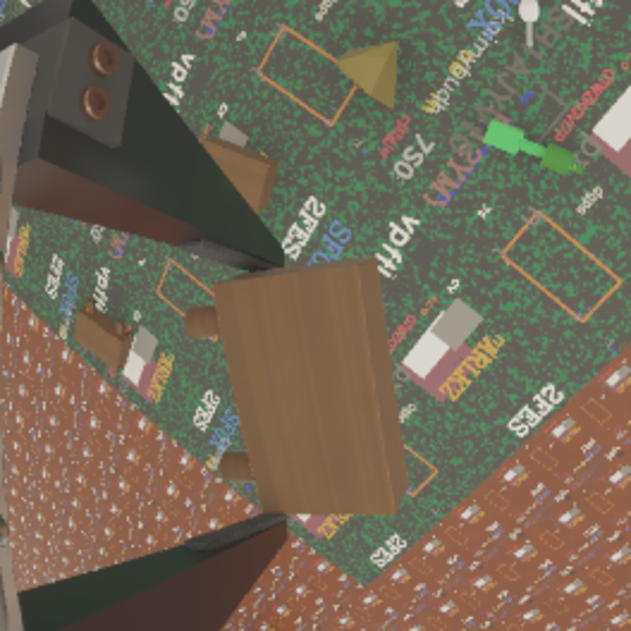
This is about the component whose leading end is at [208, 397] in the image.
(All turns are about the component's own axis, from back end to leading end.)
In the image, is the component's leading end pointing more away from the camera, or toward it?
Away
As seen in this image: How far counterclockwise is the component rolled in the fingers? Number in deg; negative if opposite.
19
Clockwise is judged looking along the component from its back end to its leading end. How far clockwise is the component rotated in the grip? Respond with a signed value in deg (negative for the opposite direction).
-19
